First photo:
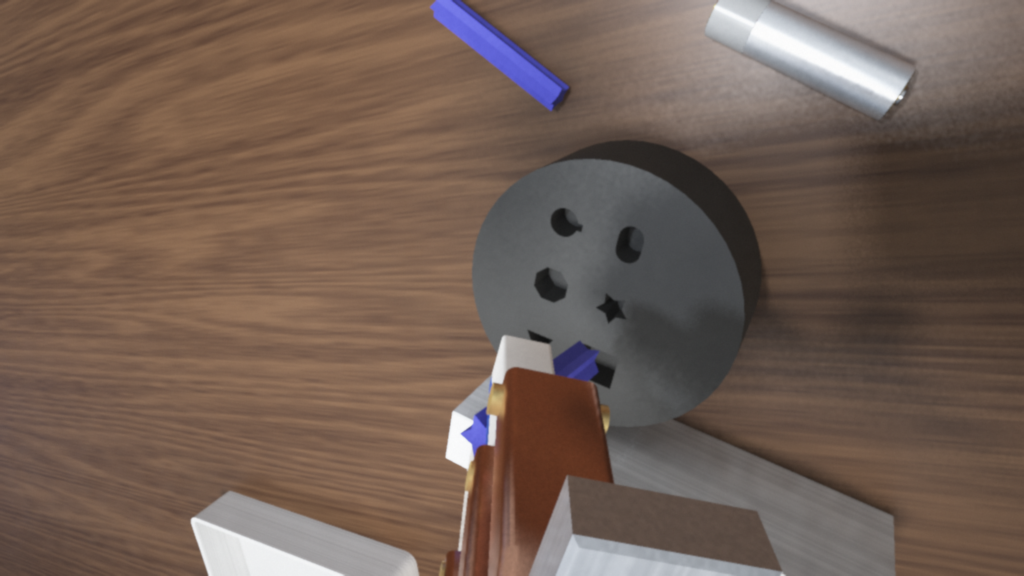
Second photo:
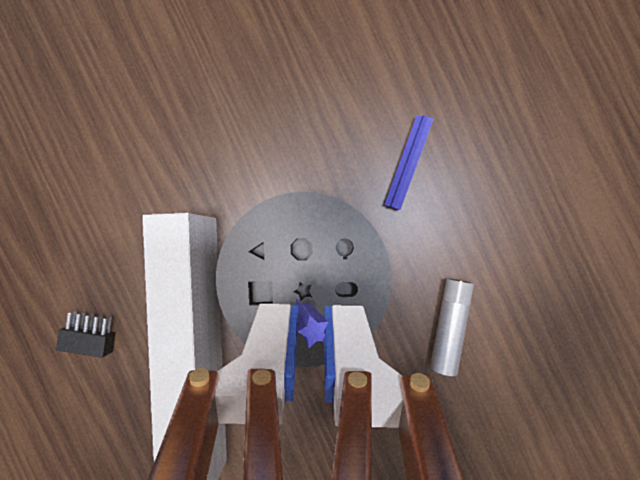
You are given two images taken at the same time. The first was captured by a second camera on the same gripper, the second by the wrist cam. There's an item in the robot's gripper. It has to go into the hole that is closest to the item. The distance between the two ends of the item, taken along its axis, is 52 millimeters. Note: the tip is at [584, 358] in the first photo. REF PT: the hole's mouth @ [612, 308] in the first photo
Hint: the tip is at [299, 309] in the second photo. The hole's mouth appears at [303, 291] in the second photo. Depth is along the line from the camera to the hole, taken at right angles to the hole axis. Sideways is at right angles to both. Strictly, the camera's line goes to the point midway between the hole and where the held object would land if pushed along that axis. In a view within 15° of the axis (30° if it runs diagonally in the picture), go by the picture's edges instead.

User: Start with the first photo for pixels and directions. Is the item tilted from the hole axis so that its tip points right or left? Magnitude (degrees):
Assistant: Right, 5.6°
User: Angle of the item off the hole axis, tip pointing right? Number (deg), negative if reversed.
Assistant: 5.6
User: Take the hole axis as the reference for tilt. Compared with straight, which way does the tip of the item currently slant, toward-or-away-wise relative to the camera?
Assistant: Away from the camera
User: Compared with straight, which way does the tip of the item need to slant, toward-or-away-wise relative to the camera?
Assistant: Toward the camera
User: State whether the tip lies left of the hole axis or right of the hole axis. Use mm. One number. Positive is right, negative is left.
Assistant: 3.1
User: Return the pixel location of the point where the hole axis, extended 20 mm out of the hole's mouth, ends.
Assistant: [587, 336]
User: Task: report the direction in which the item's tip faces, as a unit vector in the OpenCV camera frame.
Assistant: [0.47, -0.20, 0.86]
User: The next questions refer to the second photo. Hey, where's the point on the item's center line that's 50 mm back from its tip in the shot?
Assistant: [313, 330]
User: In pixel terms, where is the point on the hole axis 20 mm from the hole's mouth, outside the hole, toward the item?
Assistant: [300, 297]
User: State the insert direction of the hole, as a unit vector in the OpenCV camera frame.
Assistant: [0.04, -0.01, 1.00]
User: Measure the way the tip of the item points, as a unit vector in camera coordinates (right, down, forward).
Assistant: [-0.12, 0.04, 0.99]
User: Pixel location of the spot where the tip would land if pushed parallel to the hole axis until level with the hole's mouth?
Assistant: [304, 298]
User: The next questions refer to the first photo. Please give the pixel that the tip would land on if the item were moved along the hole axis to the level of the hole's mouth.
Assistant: [623, 312]
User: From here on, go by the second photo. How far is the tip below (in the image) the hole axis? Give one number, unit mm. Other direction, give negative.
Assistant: 3.5
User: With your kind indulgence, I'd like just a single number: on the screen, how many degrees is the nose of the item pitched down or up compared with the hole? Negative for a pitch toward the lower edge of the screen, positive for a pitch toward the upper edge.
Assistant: -2.9°
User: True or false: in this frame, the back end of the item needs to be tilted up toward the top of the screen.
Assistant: False
